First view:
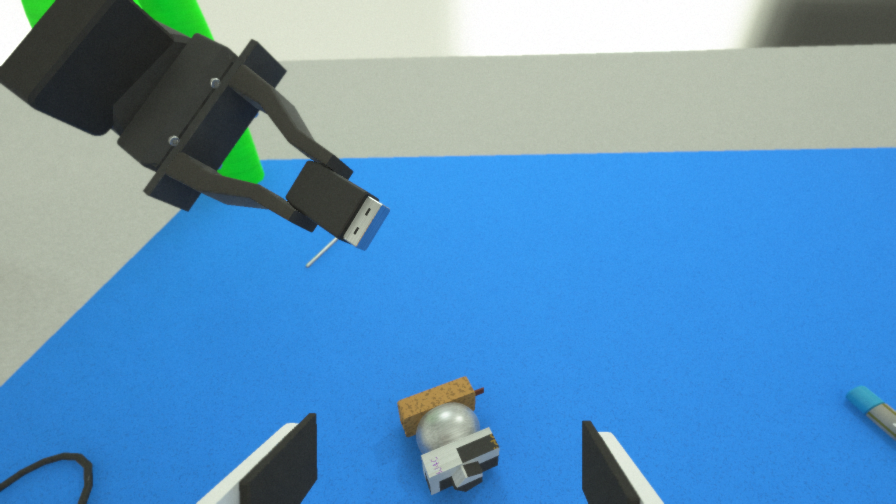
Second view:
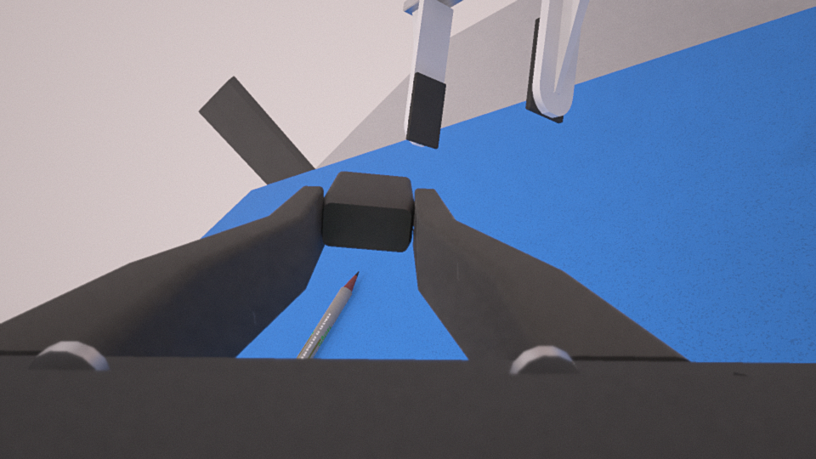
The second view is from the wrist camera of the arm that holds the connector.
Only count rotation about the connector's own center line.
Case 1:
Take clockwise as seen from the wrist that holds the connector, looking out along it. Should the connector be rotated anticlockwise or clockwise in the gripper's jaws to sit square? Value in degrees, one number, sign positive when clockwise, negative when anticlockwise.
-4
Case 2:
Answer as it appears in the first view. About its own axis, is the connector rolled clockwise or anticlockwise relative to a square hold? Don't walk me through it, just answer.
anticlockwise
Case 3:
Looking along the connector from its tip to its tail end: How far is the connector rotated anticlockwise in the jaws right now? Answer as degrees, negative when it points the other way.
4
